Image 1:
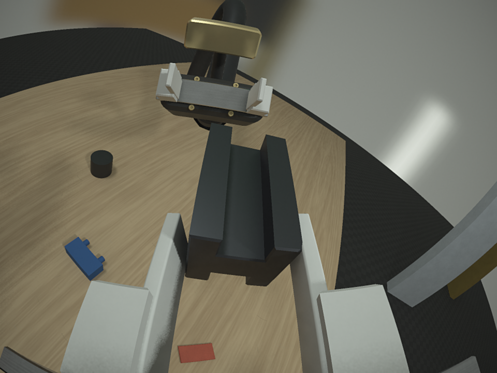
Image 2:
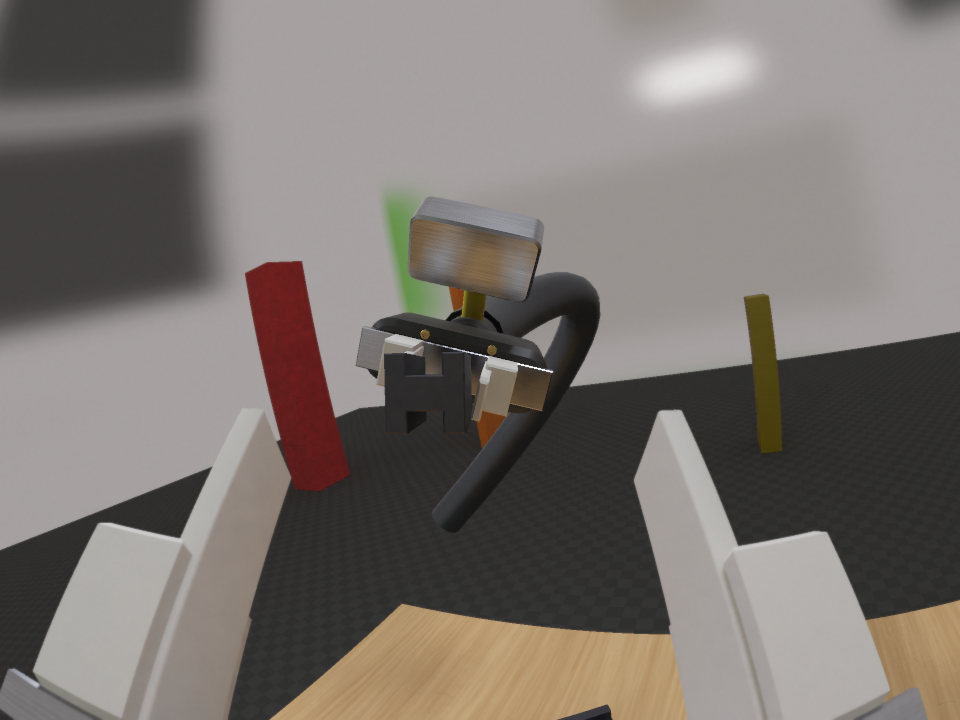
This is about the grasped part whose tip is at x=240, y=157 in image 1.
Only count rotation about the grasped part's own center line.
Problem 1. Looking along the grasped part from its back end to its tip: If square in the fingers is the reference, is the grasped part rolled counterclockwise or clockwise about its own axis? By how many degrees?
14 deg clockwise
